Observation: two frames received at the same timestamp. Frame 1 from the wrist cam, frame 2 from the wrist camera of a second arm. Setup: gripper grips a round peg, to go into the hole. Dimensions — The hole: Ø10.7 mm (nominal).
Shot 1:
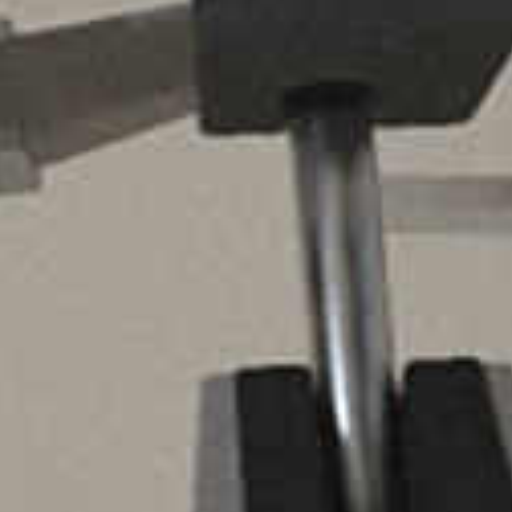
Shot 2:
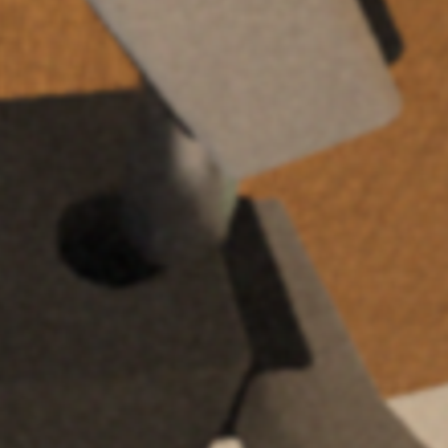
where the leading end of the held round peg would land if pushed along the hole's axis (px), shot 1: (329, 121)
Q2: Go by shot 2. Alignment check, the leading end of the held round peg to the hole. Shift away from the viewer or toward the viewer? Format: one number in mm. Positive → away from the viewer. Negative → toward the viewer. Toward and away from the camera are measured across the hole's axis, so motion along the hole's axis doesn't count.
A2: -3.0
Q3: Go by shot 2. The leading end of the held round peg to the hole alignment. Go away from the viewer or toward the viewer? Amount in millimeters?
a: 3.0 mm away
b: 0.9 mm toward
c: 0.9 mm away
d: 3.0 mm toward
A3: d
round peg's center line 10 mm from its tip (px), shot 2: (185, 157)
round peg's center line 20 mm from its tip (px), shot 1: (344, 288)
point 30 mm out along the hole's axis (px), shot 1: (347, 366)
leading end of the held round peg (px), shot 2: (172, 221)
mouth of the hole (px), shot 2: (111, 235)
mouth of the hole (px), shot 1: (328, 102)
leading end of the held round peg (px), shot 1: (329, 123)
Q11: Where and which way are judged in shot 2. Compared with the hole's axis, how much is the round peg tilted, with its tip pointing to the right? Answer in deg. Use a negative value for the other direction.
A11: 2
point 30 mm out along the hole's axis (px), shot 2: (156, 11)
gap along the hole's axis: 0.3 mm
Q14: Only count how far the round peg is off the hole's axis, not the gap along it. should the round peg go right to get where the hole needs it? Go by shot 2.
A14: no
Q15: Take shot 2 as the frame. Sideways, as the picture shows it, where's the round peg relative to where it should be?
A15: Too far right
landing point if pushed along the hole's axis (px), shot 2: (171, 223)
